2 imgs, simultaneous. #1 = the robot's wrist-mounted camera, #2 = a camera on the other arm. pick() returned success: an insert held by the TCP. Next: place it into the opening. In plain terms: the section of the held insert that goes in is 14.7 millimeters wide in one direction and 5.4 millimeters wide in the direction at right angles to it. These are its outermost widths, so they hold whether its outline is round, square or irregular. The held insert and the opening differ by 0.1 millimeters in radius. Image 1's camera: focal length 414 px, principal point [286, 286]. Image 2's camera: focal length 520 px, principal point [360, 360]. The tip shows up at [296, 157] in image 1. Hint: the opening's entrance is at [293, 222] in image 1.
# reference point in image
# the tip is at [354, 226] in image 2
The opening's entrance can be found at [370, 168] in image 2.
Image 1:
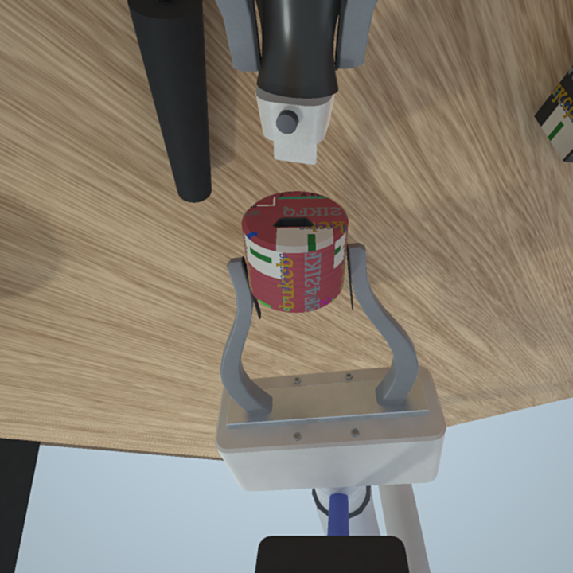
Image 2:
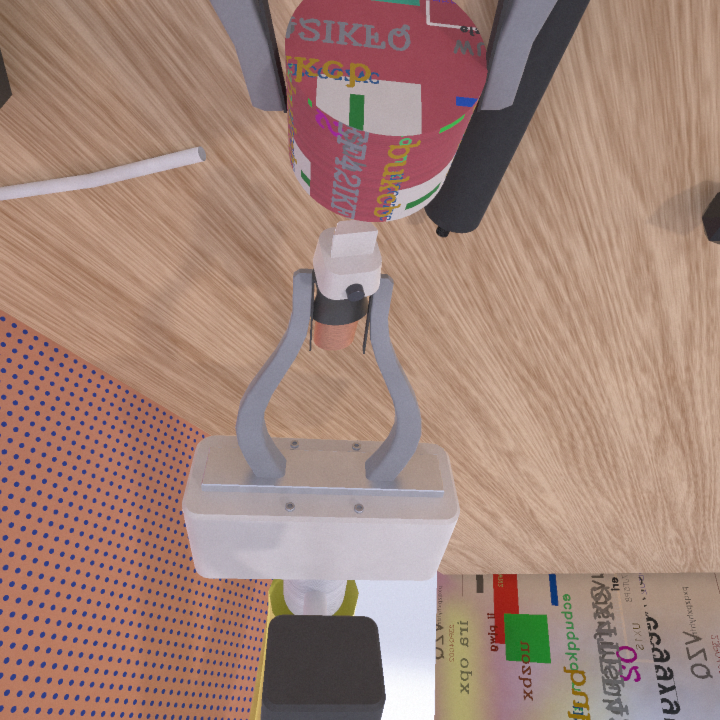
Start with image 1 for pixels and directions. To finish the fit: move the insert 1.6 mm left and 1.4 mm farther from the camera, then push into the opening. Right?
No. Swing the insert's rear end 9° farther from the camera, pivoting on its tip. Twist it 13° counterclockwise, as seen from its rear end. Then make that move, and slide it straight in.
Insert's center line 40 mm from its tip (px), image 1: [297, 28]
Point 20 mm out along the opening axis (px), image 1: [292, 175]
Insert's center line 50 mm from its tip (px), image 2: [339, 308]
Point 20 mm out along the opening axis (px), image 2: [362, 210]
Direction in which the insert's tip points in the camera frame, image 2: [0.13, -0.43, -0.89]
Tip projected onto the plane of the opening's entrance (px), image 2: [364, 172]
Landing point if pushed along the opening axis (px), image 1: [297, 224]
